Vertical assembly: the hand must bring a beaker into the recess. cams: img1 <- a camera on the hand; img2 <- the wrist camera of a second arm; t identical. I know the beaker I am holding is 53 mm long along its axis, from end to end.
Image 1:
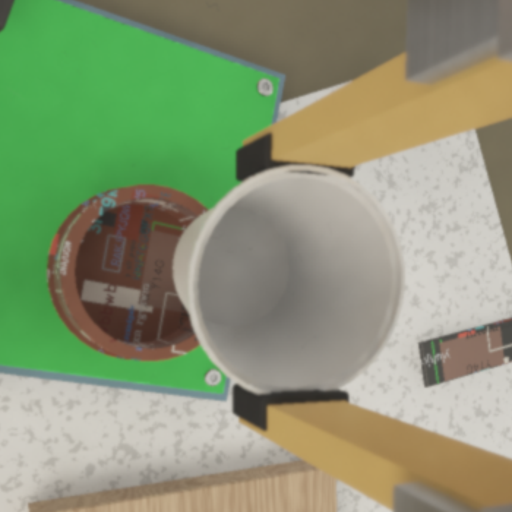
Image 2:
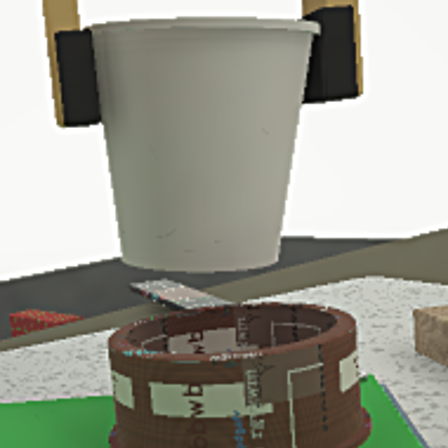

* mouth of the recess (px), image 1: (153, 273)
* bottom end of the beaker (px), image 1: (234, 268)
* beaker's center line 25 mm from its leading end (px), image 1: (262, 275)
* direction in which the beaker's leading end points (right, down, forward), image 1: [-0.37, -0.15, 0.92]
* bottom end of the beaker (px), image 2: (199, 258)
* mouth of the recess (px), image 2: (229, 326)
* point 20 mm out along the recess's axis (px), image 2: (222, 235)
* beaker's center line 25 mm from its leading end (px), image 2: (199, 152)
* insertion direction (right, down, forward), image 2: [0.10, 0.98, 0.18]
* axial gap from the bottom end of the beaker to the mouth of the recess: 13 mm
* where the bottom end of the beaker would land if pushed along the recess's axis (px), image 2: (204, 310)
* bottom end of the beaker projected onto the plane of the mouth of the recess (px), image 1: (220, 269)
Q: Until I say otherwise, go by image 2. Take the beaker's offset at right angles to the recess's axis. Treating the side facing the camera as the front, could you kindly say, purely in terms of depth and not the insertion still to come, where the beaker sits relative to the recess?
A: Behind it
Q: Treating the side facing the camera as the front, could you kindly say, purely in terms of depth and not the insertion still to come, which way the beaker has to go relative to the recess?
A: Toward the front
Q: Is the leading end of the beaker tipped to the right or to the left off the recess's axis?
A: left
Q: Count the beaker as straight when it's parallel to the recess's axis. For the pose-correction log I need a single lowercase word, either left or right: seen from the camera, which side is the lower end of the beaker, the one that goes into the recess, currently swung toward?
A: left
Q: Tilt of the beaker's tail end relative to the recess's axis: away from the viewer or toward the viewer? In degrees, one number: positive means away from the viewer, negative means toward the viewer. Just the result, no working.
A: -1
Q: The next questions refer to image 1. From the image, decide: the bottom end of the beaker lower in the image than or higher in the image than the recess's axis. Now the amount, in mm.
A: 1 mm higher
